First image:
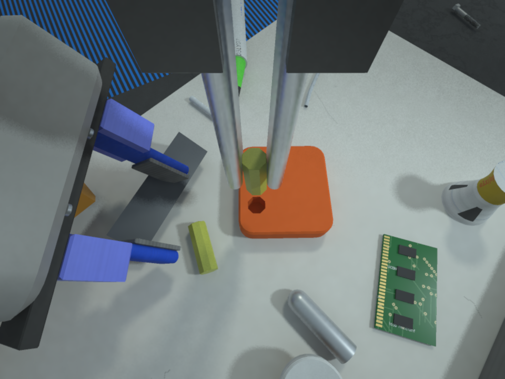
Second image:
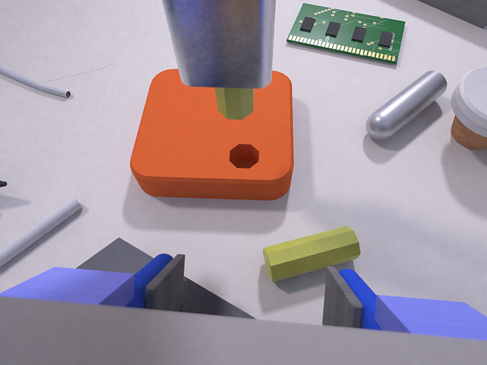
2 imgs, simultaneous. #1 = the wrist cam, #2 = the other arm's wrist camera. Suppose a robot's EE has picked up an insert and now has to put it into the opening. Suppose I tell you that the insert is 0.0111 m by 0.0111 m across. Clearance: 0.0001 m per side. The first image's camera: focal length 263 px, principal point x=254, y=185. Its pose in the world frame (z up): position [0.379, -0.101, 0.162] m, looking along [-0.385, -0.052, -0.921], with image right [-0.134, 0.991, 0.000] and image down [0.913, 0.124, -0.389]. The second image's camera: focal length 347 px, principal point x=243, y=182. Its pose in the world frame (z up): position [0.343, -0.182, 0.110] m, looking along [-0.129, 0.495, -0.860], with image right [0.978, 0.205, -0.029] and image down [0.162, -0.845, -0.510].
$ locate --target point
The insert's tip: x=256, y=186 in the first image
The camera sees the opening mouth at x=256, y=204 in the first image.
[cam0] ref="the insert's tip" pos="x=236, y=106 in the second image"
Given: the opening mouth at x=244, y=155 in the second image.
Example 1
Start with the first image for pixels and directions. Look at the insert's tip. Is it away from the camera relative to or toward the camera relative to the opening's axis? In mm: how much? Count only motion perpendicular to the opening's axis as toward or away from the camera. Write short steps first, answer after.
The first image: lower end at x=256, y=186, opening at x=256, y=204
The second image: lower end at x=236, y=106, opening at x=244, y=155
Let g be the gap along the axis, d the offset away from the first image's camera, and s the offset to the right in the first image
s ≈ -0.2 mm
In the first image it looks 10.5 mm out along the axis: 0.32 g + 0.95 d = 10.5
In the second image it looks 15.8 mm out along the axis: 0.57 g + 0.11 d + 0.81 s = 15.8
Solving: g = 27.7 mm, d = 1.7 mm
Answer: away, 1.7 mm
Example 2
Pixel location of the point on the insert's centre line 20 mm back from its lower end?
x=255, y=170
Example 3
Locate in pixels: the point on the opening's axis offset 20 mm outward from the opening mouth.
x=256, y=193
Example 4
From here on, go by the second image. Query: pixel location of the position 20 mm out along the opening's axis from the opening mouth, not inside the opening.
x=242, y=121
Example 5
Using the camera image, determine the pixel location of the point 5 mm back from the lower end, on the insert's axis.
x=235, y=95
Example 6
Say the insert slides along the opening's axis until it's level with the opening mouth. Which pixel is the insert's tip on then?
x=239, y=156
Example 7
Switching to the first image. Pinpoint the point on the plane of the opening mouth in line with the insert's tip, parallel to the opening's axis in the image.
x=256, y=202
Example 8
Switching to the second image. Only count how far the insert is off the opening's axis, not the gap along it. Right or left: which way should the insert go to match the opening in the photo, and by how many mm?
Right, 1.8 mm
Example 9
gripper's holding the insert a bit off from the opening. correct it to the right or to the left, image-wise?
to the right
